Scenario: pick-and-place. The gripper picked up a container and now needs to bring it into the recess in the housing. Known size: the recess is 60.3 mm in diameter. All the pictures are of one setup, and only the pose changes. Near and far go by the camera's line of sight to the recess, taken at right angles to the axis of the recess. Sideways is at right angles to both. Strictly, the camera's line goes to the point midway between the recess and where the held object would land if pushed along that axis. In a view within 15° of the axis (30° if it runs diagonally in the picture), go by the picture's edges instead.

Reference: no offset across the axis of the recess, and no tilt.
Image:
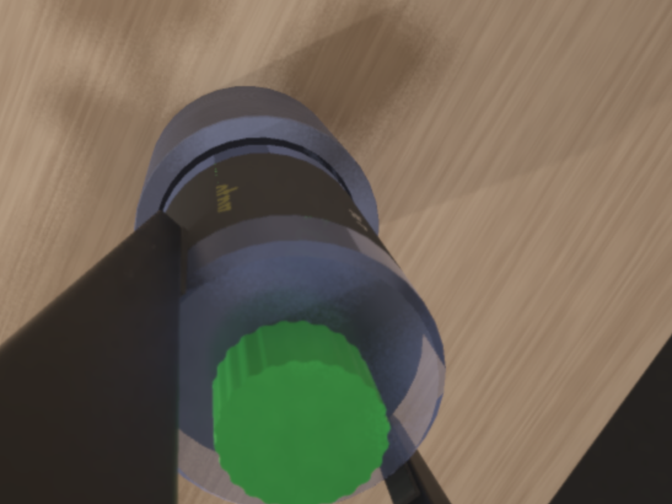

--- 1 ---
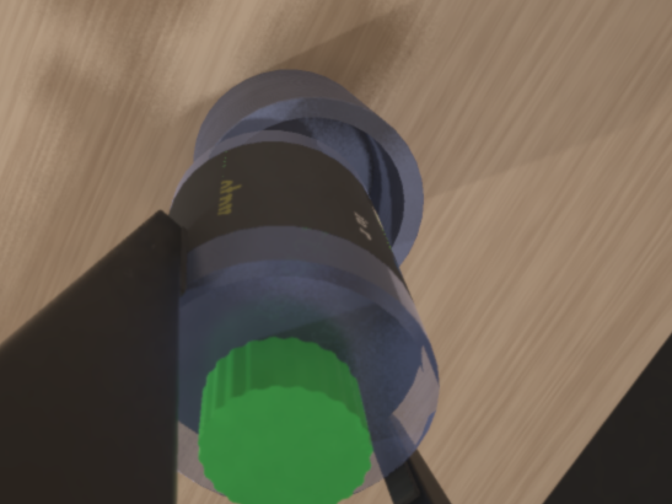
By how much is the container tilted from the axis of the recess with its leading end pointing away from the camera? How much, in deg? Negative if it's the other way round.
-3
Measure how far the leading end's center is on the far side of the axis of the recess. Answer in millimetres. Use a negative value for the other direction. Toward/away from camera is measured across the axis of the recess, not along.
-6.8
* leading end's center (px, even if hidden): [269, 221]
